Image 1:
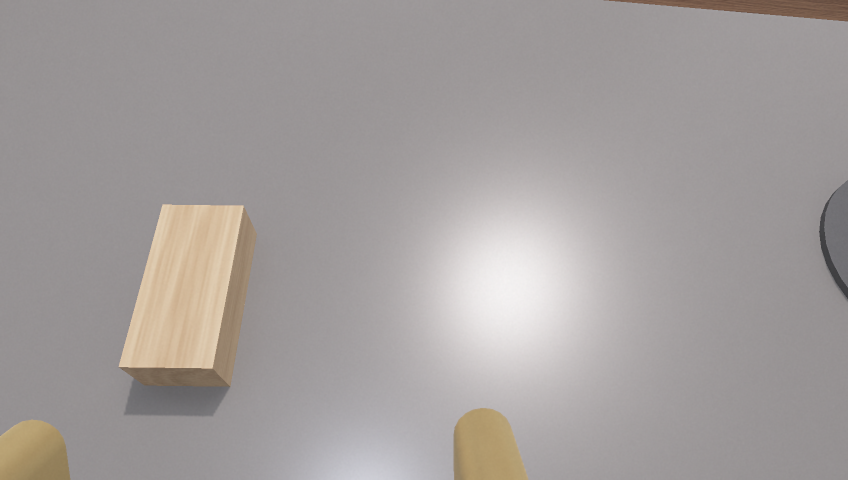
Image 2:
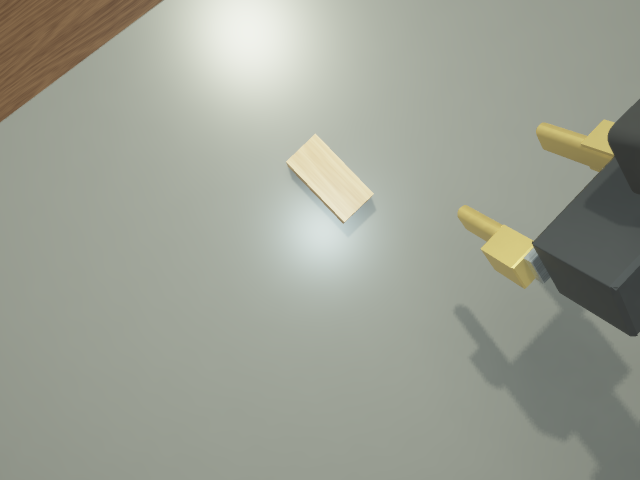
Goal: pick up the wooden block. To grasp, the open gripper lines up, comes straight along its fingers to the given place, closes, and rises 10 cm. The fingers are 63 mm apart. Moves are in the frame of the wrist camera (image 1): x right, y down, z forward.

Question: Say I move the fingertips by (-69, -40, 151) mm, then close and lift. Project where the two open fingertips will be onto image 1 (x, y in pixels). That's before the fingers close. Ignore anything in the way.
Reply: (121, 237) and (272, 234)

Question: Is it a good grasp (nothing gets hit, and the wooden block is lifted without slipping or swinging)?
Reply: Yes.
